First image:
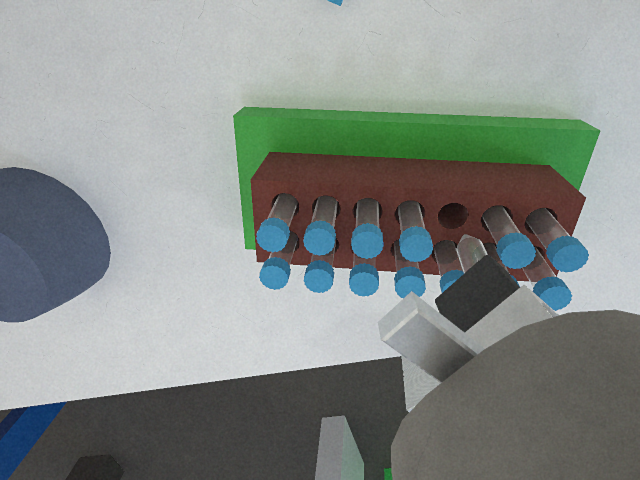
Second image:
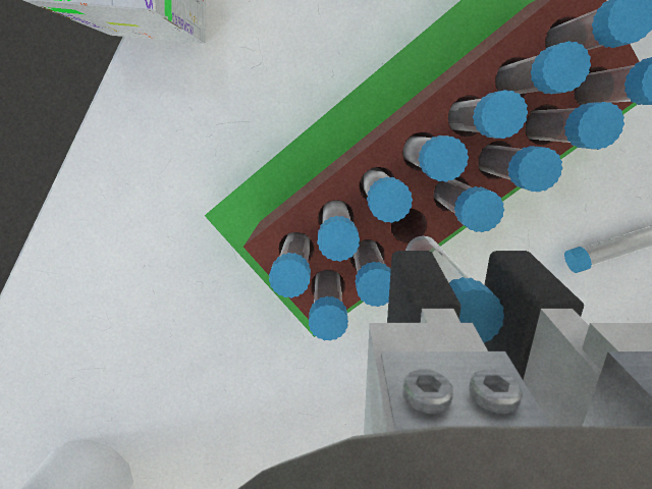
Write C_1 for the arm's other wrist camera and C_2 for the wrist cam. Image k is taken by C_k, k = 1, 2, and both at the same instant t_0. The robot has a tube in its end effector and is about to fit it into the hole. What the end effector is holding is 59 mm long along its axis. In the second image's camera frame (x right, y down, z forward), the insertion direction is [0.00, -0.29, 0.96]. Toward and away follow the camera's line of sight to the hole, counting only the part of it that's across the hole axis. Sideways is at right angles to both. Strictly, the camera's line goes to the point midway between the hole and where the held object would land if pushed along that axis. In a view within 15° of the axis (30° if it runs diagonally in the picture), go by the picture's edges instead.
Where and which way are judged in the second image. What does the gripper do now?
Move the tube 1.3 mm right and 1.3 mm up in the image. Then push it straight in.
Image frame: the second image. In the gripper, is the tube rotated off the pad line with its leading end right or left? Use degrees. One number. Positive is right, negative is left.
0
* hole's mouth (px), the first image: (452, 216)
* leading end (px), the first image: (465, 237)
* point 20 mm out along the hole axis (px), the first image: (460, 236)
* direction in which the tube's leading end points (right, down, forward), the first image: [0.11, -0.51, 0.85]
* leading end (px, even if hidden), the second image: (416, 243)
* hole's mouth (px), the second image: (408, 226)
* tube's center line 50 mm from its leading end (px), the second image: (460, 301)
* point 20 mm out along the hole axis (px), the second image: (419, 239)
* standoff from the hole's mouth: 20.4 mm
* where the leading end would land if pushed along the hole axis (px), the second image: (405, 229)
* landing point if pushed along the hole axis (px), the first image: (456, 216)
